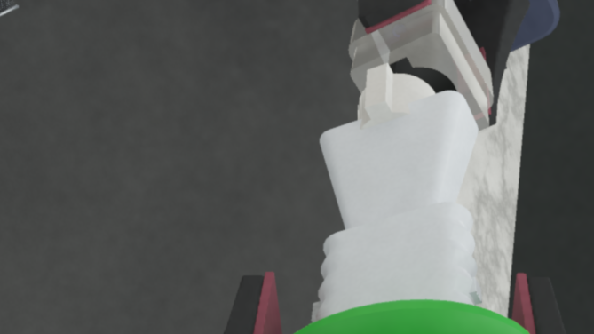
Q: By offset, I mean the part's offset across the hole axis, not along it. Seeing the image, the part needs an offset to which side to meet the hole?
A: The right
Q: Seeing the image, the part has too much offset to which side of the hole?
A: The left
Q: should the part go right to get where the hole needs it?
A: yes
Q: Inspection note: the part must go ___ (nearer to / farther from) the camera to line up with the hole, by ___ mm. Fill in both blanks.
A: Farther from, 5.3 mm
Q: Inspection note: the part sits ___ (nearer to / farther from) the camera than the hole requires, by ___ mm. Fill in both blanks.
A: Nearer to, 5.3 mm
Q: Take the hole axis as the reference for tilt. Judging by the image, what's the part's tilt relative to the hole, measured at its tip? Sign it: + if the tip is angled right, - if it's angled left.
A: -2°
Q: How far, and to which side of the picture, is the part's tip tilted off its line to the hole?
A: 2° to the left
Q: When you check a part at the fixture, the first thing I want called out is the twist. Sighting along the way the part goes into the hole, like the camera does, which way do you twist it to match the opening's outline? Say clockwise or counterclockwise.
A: counterclockwise
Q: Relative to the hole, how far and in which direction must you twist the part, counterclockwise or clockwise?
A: Twist it 5° counterclockwise.
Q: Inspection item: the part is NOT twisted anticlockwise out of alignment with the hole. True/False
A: True
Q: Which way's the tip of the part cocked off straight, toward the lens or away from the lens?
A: Toward
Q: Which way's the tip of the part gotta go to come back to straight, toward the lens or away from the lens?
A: Away
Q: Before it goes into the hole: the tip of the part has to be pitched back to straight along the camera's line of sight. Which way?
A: Away from the lens
